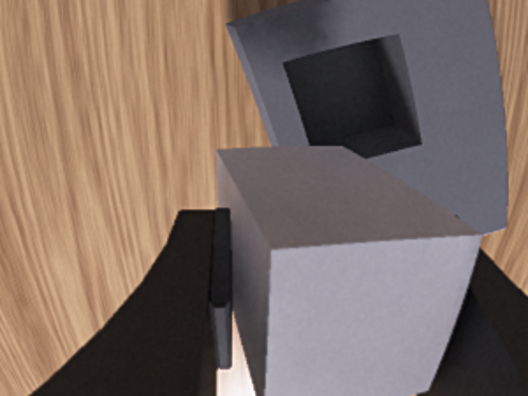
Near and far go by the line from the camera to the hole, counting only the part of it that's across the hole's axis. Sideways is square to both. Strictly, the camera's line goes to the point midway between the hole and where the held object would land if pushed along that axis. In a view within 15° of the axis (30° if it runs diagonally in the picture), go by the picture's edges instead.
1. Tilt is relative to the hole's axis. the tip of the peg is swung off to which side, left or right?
left
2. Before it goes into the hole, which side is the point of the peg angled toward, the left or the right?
It's angled toward the left.
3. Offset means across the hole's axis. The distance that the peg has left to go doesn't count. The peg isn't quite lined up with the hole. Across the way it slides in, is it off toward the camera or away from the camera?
away
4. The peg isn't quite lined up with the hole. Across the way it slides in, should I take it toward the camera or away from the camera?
toward
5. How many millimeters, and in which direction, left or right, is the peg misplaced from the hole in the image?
22.8 mm, left
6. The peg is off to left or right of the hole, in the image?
Left
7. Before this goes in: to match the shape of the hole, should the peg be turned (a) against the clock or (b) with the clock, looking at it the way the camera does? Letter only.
a
